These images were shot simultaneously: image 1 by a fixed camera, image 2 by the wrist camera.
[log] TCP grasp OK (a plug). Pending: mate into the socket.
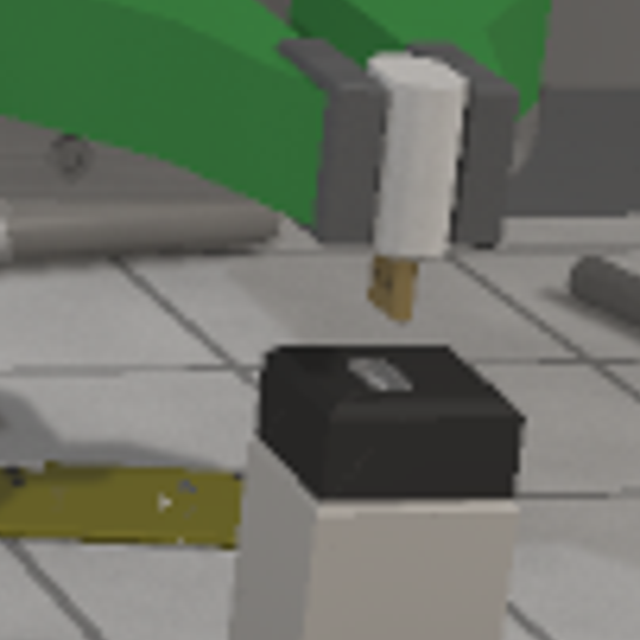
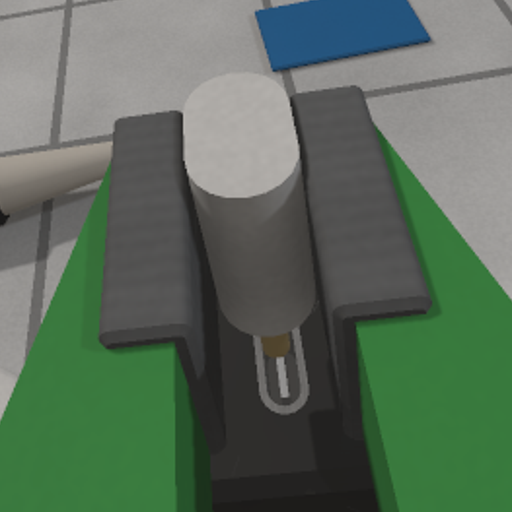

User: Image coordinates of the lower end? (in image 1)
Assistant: (389, 310)
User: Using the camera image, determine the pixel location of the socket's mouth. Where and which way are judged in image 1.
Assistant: (380, 375)
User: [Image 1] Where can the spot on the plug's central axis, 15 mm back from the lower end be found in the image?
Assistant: (406, 165)
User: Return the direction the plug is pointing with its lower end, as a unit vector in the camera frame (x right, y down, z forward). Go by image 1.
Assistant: [-0.10, 0.90, 0.43]
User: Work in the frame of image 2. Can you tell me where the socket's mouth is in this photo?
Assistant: (279, 358)
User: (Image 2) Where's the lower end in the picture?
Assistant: (272, 315)
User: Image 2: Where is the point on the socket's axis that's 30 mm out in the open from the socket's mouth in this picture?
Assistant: (241, 147)
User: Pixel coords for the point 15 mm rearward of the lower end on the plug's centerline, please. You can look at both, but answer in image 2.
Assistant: (253, 212)
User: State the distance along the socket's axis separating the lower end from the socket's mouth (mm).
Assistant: 7.0
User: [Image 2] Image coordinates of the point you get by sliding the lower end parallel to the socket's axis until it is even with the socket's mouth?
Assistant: (279, 355)
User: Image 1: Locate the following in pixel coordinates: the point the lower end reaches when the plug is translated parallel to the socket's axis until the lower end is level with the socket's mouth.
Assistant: (381, 376)
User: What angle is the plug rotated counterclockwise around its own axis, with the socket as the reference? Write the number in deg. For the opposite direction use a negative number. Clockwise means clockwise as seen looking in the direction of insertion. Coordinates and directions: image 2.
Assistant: 0
